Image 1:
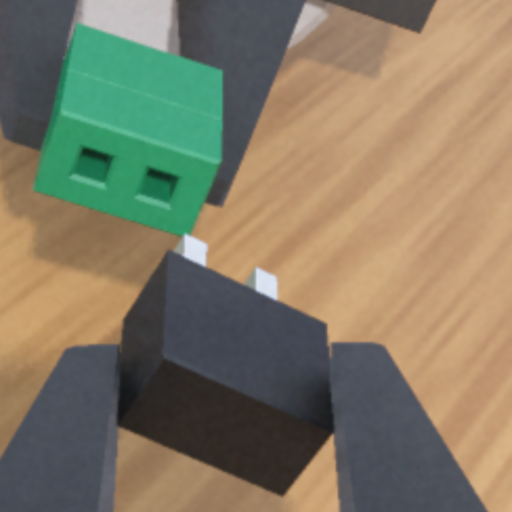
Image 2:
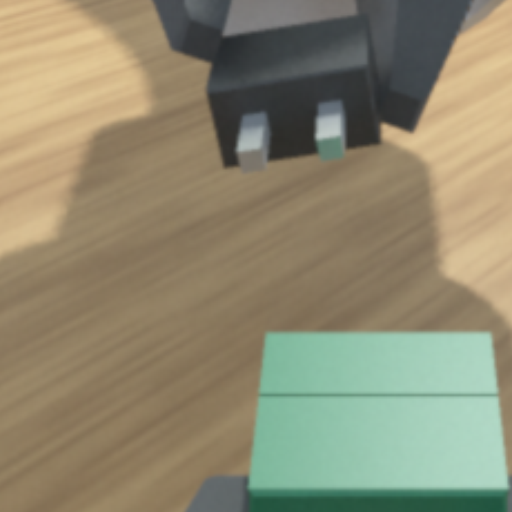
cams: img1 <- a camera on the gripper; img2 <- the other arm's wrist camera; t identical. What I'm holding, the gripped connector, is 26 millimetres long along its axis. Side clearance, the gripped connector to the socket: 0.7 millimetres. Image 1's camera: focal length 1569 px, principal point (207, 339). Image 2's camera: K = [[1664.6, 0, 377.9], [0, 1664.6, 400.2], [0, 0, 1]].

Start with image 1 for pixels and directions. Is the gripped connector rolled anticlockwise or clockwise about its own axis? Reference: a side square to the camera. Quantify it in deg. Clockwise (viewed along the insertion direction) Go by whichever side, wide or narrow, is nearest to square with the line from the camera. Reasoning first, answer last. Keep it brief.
Across its tip, its midline runs from (179, 242) to (270, 285)
Square to the camera, that would run from (172, 264) to (277, 264)
So it's rolled about 30° clockwise
So: 30° clockwise
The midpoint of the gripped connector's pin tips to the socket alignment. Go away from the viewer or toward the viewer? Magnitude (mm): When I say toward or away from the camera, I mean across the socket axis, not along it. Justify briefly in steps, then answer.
Image 1: tip at (225, 264), socket at (126, 177)
Image 2: tip at (290, 154), socket at (378, 386)
Let g be the gap along the axis, d the offset away from image 1's camera, and s the offset to the right in image 1
s ≈ 11.1 mm
In image 1 it looks 7.4 mm out along the axis: 0.5 g + 0.86 d - 0.05 s = 7.4
In image 2 it looks 23.0 mm out along the axis: 0.53 g - 0.82 d + 0.24 s = 23.0
Solving: g = 27.7 mm, d = -6.9 mm
So: 6.9 mm away
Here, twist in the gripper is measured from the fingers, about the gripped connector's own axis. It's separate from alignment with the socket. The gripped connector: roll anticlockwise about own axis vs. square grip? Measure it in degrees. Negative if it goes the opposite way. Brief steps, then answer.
Across its tip, its midline runs from (179, 242) to (270, 285)
Square in the fingers, that would run from (172, 265) to (277, 264)
So it's rolled about 30° clockwise
So: -30
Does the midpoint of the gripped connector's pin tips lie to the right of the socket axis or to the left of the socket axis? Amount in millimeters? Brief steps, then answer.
Tip at (225, 264), socket at (126, 177)
Gap along the axis ≈ 27.9 mm
Pushed straight in, it lands at (225, 130)
Its miss has a component of 96.6 px to the right
Scale that way ≈ 8.7 px/mm
Offset = 96.6 / 8.7 = 11.1 mm
So: 11.1 mm right
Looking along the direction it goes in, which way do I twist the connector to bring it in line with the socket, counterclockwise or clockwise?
Twist it 9° counterclockwise.
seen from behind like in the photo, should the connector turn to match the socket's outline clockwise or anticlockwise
anticlockwise
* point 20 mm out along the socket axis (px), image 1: (116, 272)
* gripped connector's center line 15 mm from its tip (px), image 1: (225, 355)
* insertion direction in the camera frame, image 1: [0.01, -0.59, 0.81]
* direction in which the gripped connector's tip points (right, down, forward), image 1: [0.01, -0.59, 0.81]
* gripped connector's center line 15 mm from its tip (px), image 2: (296, 98)
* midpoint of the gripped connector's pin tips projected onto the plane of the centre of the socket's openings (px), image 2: (276, 289)
